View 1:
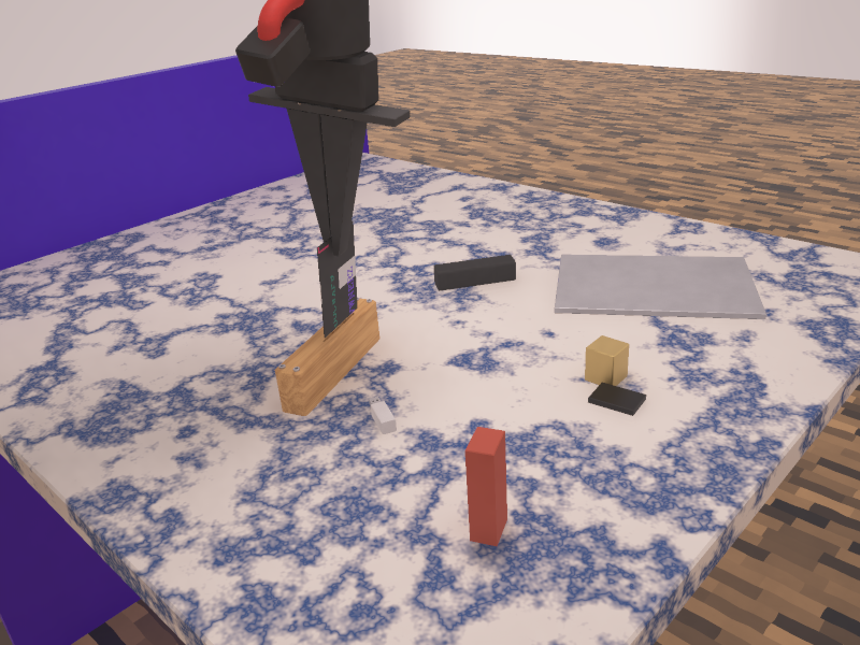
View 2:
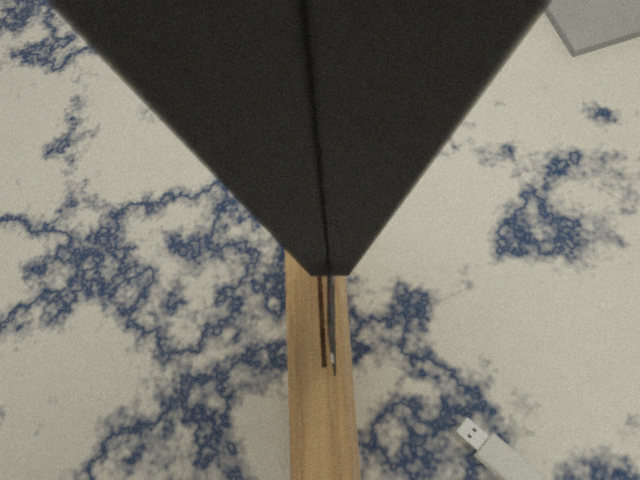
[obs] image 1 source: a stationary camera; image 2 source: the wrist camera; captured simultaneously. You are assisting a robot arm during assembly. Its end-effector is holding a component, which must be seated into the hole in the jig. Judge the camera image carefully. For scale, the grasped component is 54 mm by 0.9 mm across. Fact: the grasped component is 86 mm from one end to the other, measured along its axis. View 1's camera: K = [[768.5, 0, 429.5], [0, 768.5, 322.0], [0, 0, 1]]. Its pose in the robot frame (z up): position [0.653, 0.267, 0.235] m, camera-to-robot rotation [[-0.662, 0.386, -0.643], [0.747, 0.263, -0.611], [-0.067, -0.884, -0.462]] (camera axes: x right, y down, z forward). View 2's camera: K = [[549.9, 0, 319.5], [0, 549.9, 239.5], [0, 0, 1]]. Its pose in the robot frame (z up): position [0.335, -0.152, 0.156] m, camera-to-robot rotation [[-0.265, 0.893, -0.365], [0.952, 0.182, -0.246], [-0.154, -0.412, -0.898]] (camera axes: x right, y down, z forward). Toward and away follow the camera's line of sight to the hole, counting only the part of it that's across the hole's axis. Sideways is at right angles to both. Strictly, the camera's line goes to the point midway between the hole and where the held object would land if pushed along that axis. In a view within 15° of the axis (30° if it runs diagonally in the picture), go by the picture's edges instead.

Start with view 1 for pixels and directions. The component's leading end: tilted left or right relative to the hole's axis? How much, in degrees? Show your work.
Leading end at (341, 322)
50 mm back along its center line: (338, 272)
If it were straight, that would be at (334, 270)
The difference has a component of 3.4 px right
At about 1.2 px/mm, that's 3.4 / 1.2 = 2.8 mm
Its top leans asin(2.8 / 50) = 3° that way, so its leading end points left
Answer: Left, 3°
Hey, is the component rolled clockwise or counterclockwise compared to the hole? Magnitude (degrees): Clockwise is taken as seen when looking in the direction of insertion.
Clockwise, 3°
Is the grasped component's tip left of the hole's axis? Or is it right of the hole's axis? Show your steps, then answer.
Leading end at (341, 322), hole at (339, 326)
Gap along the axis ≈ 8.2 mm
Pushed straight in, it lands at (342, 330)
Its miss has a component of 2.8 px right
Scale that way ≈ 1.15 px/mm
Offset = 2.8 / 1.15 = 2.4 mm
Answer: Right
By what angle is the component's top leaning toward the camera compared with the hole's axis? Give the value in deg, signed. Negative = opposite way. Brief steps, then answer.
If it were straight, the component would be seen about 63° from end-on
It's seen about 57° from end-on
Its top leans 63 - 57 = 6° toward the camera, so its leading end points away from the camera
Answer: 6
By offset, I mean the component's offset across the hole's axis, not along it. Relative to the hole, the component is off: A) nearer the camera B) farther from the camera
A
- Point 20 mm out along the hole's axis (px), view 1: (336, 306)
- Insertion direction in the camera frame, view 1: [0.07, 0.88, 0.46]
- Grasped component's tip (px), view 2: (334, 311)
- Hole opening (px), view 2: (321, 305)
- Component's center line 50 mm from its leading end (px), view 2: (331, 276)
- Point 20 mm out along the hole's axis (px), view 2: (313, 290)
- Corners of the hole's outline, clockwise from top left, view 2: (315, 249), (320, 249), (326, 367), (321, 367)
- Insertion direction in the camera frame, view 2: [0.15, 0.41, 0.90]
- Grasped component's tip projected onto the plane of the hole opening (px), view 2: (336, 317)
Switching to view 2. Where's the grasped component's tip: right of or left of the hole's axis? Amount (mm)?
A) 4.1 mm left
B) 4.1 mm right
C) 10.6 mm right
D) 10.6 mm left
B
